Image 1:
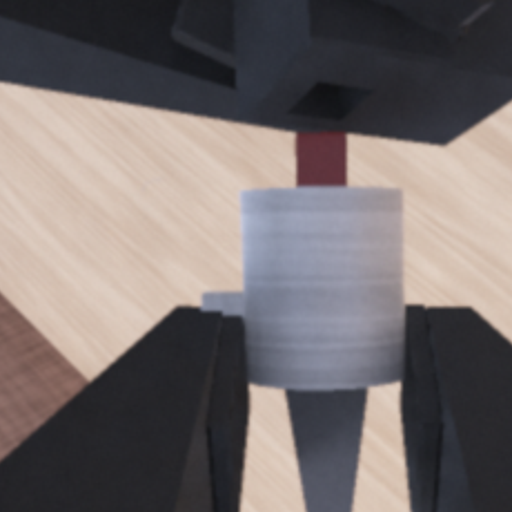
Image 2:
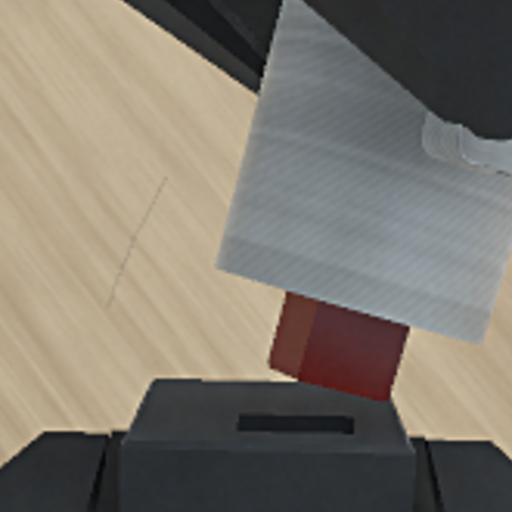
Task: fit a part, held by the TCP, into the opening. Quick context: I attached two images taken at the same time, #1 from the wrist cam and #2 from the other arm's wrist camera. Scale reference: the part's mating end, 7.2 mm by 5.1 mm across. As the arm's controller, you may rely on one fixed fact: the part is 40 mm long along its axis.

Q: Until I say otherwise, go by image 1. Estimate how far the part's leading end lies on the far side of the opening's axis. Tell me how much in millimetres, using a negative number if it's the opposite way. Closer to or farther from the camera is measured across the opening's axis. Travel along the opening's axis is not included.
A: 1.7

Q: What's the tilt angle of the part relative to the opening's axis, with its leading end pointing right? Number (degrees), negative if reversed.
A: 1.4

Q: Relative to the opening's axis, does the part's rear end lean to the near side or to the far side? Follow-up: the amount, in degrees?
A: 15.2 degrees to the far side

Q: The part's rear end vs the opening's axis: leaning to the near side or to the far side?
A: Far side

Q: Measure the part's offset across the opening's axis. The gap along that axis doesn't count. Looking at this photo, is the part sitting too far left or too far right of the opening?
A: It's sitting too far left.

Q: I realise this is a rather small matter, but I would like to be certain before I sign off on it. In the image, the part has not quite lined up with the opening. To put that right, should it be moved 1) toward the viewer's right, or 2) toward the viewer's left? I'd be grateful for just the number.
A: 1

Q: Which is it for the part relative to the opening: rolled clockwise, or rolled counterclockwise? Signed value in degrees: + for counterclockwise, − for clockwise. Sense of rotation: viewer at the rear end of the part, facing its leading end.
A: 23.8
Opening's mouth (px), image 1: (329, 102)
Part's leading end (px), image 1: (320, 135)
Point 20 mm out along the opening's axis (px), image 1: (338, 301)
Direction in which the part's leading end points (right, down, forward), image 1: [-0.01, -0.98, -0.20]
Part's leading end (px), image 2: (326, 385)
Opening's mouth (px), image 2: (297, 423)
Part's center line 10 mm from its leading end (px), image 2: (368, 238)
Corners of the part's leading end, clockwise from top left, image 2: (265, 367), (354, 389), (388, 403), (296, 380)
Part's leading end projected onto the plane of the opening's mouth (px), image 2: (325, 425)
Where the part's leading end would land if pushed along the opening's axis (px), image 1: (319, 109)
